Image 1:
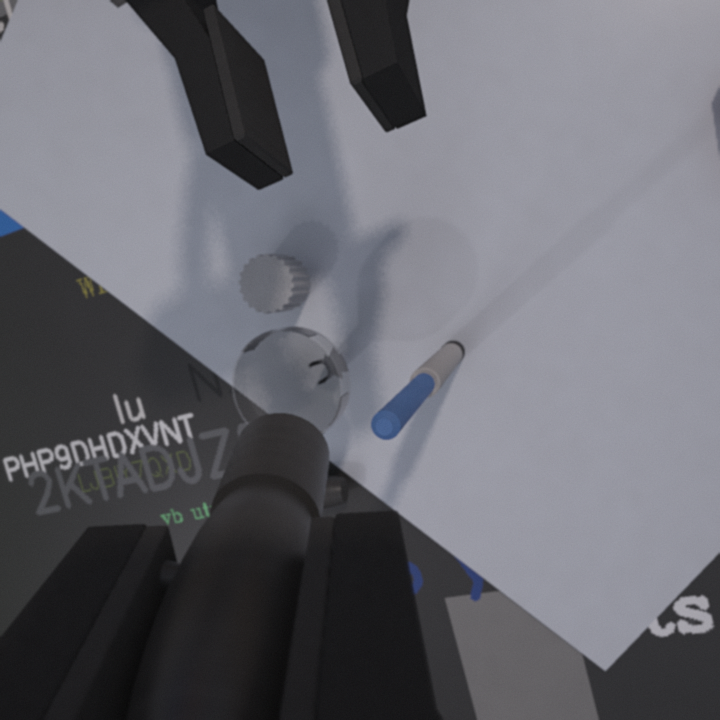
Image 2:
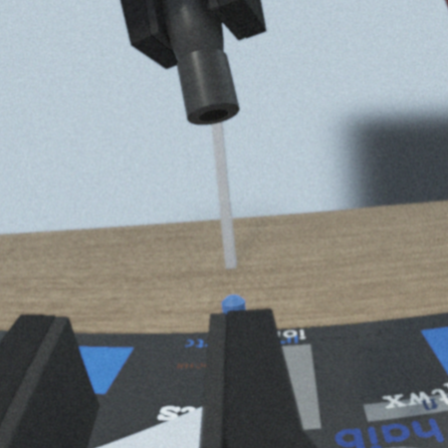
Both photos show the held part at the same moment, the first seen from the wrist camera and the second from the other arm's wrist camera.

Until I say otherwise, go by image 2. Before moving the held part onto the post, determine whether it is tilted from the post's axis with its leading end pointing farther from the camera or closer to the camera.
closer

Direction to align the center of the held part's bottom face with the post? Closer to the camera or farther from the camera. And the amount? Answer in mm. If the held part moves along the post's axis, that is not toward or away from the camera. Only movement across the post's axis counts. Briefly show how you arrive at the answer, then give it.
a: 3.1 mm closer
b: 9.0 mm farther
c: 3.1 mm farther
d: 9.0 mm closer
Image 2: leading end at (213, 115), post at (232, 297)
Image 1: leading end at (282, 453), post at (384, 426)
Let g be the gap along the axis, d the offset away from image 2's camera, and s the offset to the right in image 2
s ≈ -0.2 mm
In image 2 it looks 43.7 mm out along the axis: 0.93 g + 0.37 d = 43.7
In image 1 it looks -8.0 mm across the axis (right is positive): 0.9 d - 0.44 s = -8.0
Solving: g = 50.6 mm, d = -9.0 mm
So: b

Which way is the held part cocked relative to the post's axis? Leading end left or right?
right

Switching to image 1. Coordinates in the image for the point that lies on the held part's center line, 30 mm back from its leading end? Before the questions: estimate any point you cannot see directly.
(239, 617)

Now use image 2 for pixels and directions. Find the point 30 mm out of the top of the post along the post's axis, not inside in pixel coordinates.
(222, 192)

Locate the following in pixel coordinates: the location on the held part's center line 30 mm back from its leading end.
(192, 14)

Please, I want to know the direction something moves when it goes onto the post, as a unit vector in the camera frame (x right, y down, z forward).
[0.10, 0.98, 0.16]

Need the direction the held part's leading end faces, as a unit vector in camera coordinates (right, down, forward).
[0.20, 0.97, -0.17]

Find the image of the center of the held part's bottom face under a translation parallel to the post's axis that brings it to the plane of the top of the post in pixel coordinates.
(233, 309)

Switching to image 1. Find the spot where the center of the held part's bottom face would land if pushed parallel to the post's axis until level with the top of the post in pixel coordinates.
(369, 388)
